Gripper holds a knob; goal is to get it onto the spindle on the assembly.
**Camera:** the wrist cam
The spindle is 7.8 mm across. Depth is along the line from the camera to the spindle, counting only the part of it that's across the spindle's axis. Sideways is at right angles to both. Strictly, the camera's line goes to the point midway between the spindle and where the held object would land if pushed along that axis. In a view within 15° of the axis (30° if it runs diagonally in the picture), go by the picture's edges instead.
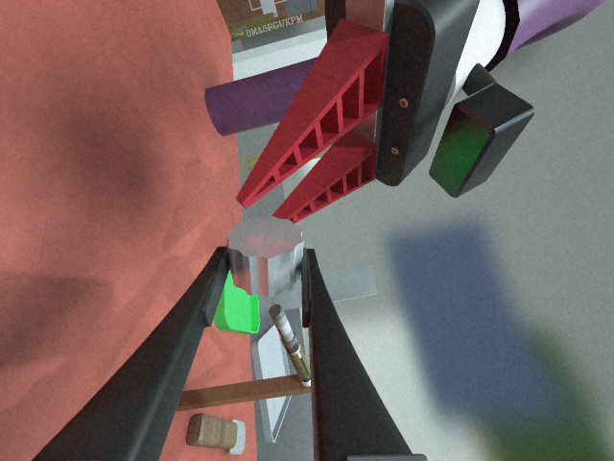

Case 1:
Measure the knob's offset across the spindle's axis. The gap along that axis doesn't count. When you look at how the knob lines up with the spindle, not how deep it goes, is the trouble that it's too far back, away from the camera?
No
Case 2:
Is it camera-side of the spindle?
Yes.
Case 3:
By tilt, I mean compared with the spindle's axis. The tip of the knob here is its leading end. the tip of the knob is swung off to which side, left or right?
left
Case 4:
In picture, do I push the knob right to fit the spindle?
No
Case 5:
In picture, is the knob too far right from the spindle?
Yes
